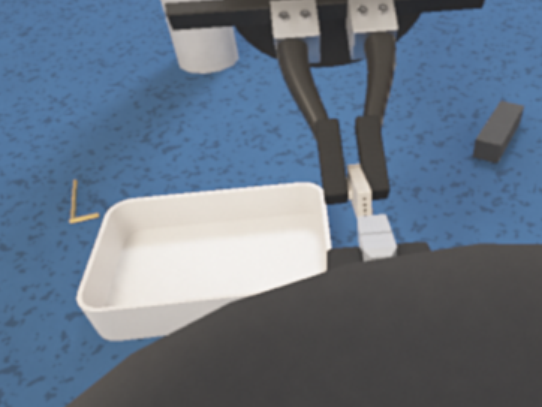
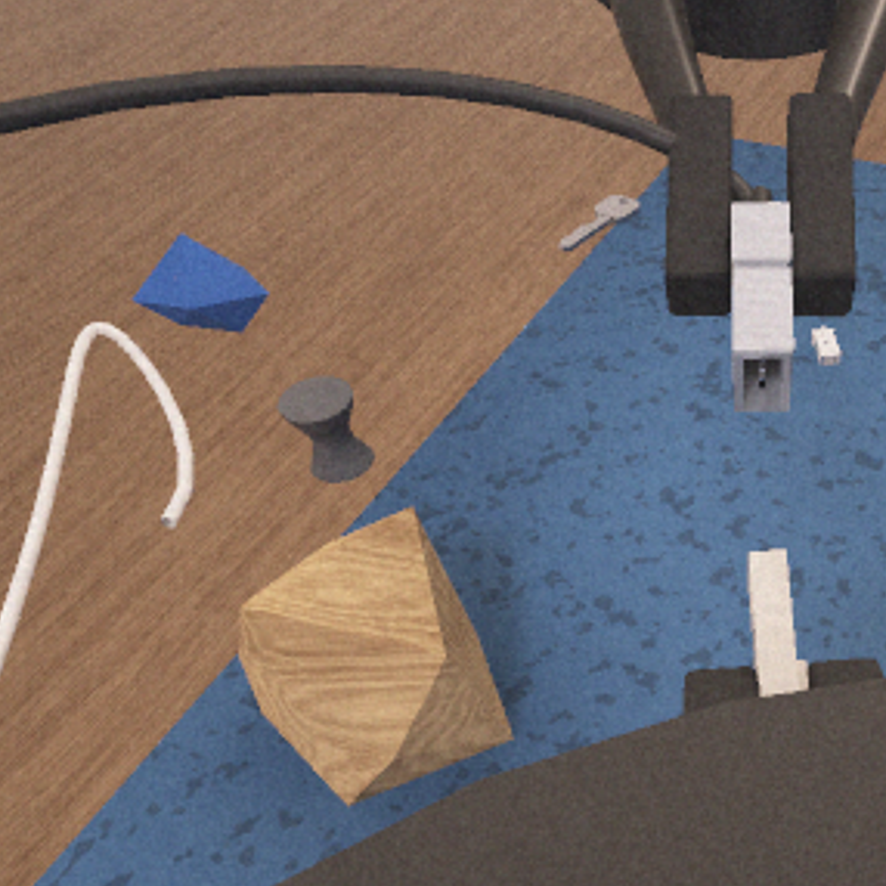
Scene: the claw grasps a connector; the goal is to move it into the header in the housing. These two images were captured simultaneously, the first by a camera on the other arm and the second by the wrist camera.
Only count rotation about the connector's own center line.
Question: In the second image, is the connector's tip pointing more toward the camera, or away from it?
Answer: away
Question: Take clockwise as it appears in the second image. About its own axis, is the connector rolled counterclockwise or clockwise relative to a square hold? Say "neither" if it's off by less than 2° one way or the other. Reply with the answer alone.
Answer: neither
